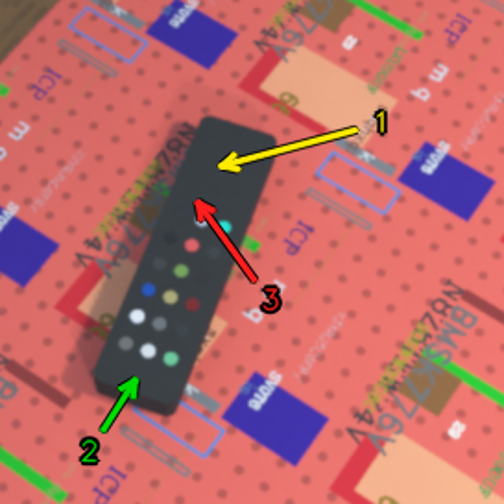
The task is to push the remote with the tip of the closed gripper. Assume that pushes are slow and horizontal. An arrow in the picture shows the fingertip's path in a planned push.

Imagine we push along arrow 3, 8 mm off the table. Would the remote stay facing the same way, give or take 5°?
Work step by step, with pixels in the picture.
The push goes from (254, 279) to (198, 202).
In the picture, it goes mostly up.
The center of mass is at (188, 259).
The push's line passes right of the center of mass.
Pushing up, right of the center of mass, turns it counterclockwise.
Answer: No.
